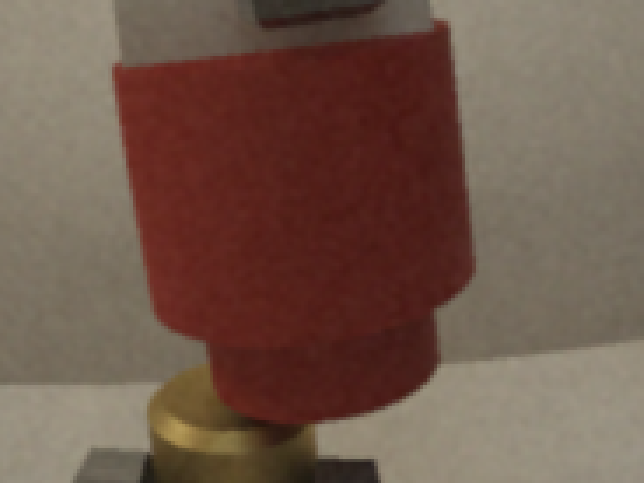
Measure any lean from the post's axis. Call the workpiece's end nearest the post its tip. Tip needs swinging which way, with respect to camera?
Away from the camera.

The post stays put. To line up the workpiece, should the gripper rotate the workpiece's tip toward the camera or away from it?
Rotate the tip 4.6° away from the camera.

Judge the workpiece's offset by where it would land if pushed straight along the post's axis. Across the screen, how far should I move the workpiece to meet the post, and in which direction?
12 mm to the left

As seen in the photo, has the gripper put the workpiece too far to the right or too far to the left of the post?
It has put it too far to the right.

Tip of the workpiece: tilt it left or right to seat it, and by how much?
Left by 6.6°
